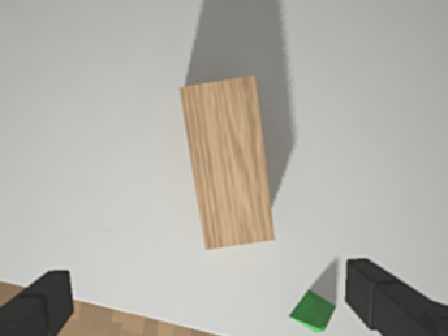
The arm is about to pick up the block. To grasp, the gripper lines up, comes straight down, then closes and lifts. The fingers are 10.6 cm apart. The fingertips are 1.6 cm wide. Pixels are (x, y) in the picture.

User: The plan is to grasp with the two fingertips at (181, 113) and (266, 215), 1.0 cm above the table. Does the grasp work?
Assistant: No
